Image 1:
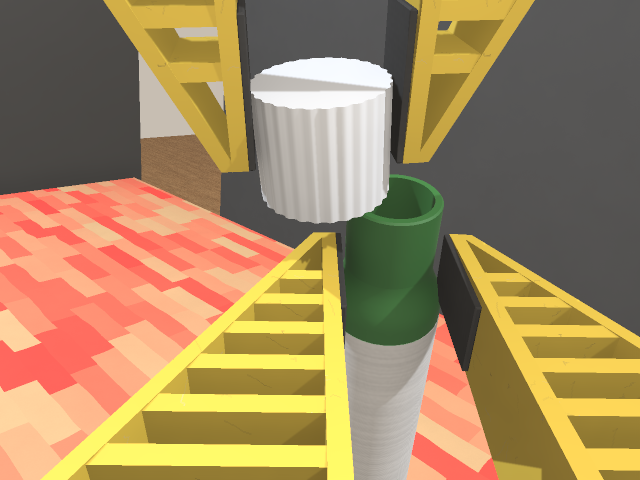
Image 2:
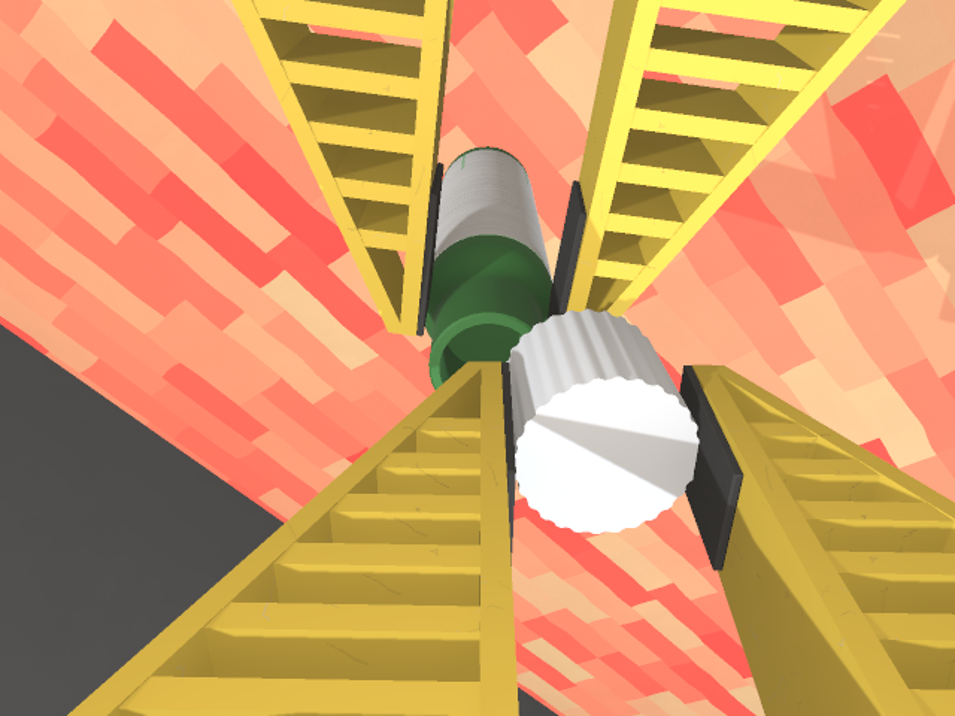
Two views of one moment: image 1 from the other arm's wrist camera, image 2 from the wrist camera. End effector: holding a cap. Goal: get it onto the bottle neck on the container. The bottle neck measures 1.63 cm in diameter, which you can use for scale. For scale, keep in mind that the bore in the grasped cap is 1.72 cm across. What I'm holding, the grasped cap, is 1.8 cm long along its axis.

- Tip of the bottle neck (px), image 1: (395, 197)
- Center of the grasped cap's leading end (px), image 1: (325, 187)
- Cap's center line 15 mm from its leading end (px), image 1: (320, 100)
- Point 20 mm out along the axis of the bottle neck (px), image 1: (408, 81)
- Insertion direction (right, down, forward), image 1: [0.00, 0.81, 0.59]
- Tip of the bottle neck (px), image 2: (488, 368)
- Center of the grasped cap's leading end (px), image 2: (580, 382)
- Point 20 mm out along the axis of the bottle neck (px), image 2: (490, 452)
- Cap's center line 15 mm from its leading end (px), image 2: (601, 445)
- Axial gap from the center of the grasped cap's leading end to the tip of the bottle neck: 2 mm
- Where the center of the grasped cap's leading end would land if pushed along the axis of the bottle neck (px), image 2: (578, 373)
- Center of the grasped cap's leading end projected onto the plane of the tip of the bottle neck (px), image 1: (324, 199)
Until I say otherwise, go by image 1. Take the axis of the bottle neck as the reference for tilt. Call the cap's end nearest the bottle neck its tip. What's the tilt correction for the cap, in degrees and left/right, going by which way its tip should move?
3° left
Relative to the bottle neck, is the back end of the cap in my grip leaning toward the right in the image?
No
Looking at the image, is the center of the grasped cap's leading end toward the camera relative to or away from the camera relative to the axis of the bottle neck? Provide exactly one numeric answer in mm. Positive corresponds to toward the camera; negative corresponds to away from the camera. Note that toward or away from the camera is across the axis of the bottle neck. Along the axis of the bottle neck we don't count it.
2
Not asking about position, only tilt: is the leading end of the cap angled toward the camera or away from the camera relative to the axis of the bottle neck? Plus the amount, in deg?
Away, 1°
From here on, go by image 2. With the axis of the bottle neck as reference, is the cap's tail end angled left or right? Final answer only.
Right
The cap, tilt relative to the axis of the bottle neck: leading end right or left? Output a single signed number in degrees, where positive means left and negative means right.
3
